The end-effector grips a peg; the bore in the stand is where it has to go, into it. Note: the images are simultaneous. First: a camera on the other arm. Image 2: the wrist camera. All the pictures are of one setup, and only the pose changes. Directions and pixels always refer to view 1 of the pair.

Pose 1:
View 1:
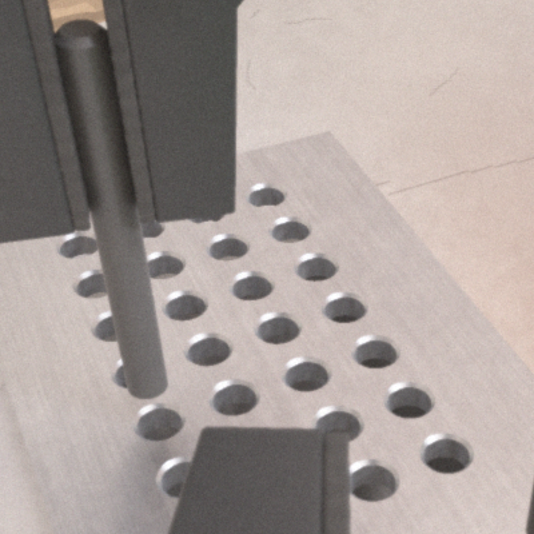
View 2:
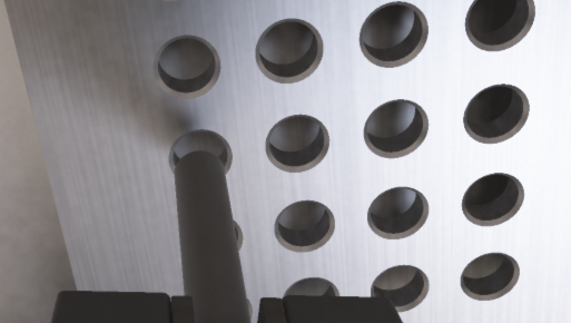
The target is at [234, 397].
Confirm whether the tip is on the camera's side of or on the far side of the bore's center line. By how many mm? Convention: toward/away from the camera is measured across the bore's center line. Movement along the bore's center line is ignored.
1 mm to the camera's side

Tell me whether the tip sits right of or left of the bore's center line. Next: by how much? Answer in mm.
11 mm left

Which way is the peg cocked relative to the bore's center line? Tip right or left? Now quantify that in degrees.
1° left

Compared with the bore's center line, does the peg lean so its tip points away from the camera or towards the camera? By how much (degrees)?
1° away

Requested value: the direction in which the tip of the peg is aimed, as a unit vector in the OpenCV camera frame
[-0.01, 0.69, 0.72]

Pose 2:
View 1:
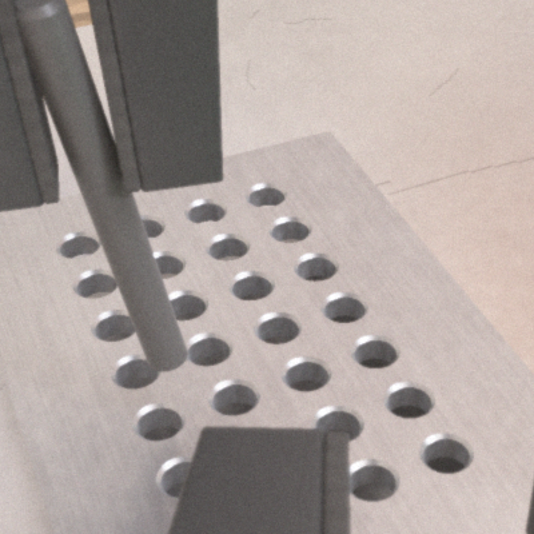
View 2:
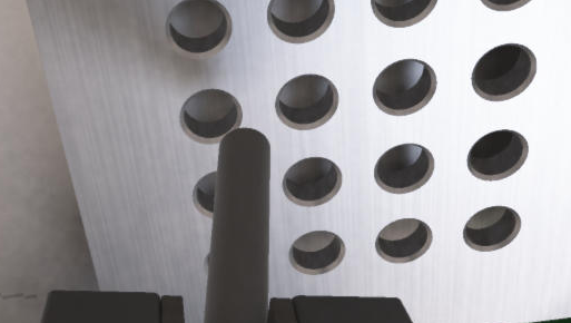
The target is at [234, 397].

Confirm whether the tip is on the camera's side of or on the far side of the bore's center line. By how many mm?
0 mm

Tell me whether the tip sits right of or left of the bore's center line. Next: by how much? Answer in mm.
8 mm left

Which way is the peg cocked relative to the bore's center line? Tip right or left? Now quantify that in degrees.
7° right

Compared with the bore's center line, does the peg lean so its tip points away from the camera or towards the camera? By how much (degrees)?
2° away

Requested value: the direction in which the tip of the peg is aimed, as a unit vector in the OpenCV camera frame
[0.11, 0.65, 0.75]

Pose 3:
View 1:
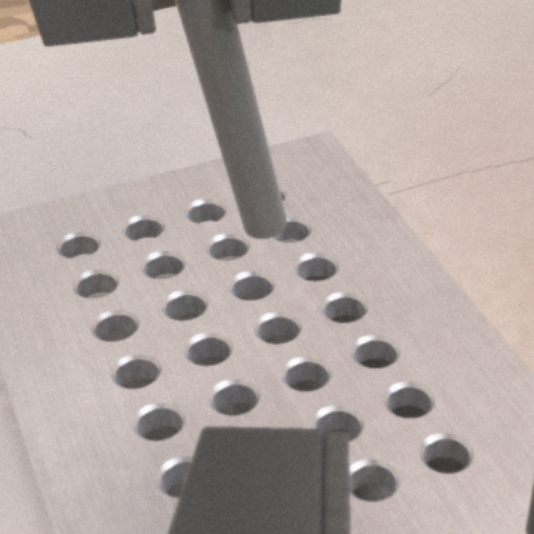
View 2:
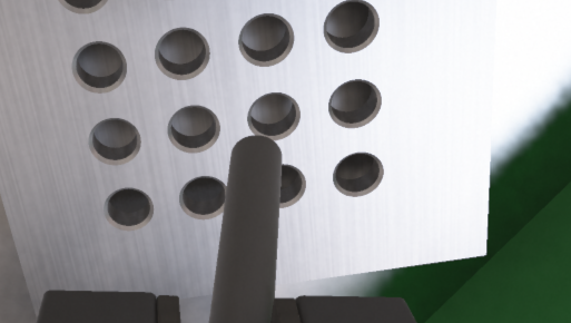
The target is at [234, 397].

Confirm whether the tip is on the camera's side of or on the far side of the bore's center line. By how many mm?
1 mm to the far side

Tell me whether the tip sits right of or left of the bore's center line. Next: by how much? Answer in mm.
7 mm right

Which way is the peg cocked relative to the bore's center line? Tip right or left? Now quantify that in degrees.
8° right

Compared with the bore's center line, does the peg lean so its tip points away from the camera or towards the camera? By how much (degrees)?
5° away

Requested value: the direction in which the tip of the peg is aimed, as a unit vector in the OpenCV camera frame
[0.13, 0.61, 0.78]

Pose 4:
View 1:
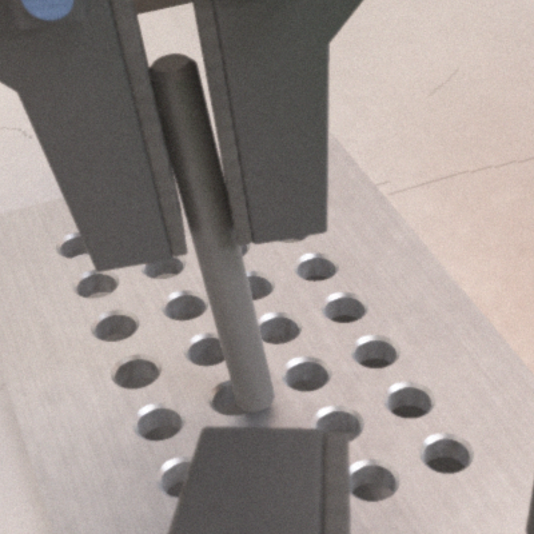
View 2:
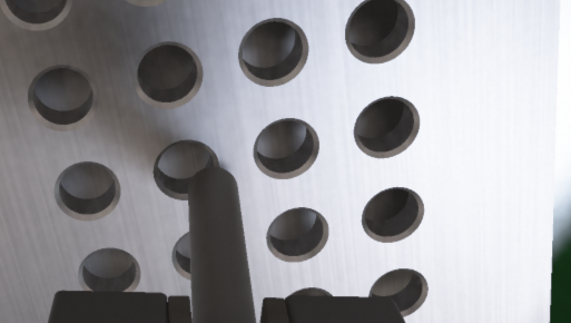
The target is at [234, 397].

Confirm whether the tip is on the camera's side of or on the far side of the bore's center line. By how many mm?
2 mm to the camera's side

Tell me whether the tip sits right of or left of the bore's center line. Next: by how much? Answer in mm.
3 mm right

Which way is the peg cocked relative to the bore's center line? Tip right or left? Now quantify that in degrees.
6° right

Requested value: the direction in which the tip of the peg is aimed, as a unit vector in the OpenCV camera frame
[0.10, 0.69, 0.71]

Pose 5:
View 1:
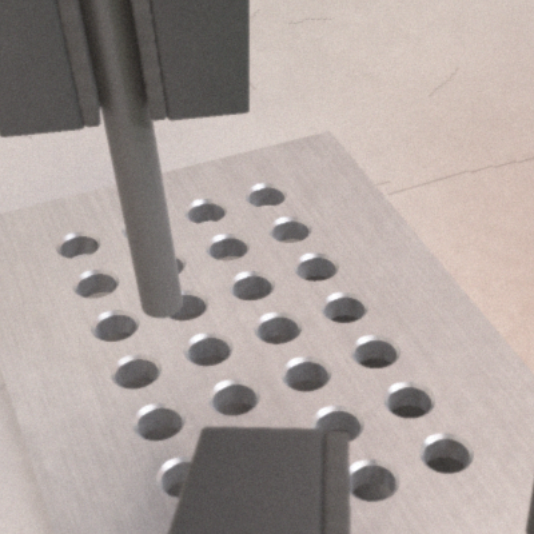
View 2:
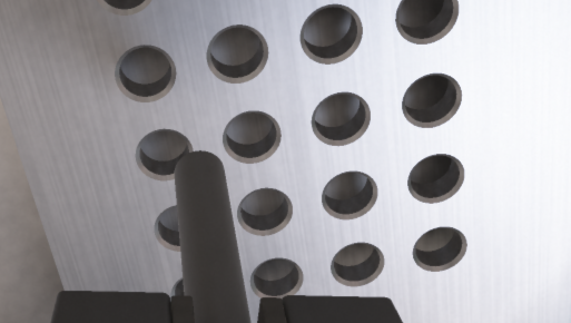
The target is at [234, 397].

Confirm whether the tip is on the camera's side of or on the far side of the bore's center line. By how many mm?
4 mm to the far side

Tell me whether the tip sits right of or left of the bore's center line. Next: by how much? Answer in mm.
8 mm left

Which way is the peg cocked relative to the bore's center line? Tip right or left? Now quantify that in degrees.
0°

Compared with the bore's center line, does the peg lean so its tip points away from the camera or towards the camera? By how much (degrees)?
0°

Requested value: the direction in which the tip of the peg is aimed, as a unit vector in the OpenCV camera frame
[0.00, 0.70, 0.72]
